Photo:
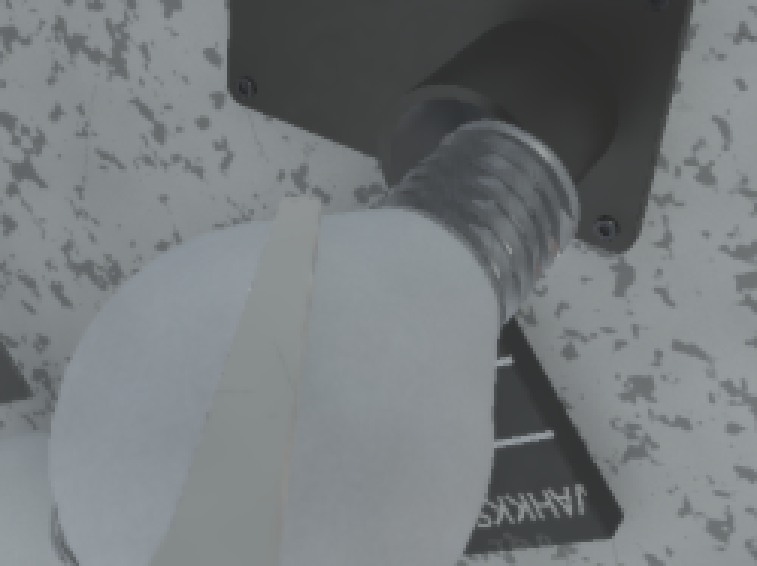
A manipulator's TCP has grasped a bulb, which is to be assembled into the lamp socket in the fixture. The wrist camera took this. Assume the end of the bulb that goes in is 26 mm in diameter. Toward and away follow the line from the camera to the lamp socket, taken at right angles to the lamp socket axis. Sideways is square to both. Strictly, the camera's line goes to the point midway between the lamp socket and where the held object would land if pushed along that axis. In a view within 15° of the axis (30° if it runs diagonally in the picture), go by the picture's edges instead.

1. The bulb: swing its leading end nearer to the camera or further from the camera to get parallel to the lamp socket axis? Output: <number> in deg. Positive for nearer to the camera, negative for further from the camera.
-8
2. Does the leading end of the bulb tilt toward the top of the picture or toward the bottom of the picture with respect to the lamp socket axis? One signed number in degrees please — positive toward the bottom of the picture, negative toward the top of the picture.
-1
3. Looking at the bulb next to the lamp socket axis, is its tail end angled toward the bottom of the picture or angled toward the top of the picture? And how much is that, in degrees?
down, 1°
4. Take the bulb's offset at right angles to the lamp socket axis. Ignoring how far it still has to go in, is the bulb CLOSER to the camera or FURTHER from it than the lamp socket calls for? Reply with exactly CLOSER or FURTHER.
CLOSER
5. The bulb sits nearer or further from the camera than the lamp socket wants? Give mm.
Nearer, 10.2 mm.
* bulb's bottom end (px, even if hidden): (510, 187)
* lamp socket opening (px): (460, 172)
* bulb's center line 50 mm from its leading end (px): (316, 395)
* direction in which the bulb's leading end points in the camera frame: [0.51, -0.49, 0.70]
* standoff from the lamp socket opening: 0.0059 m
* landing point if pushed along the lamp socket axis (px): (526, 170)
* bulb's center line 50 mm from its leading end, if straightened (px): (333, 368)
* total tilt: 8°
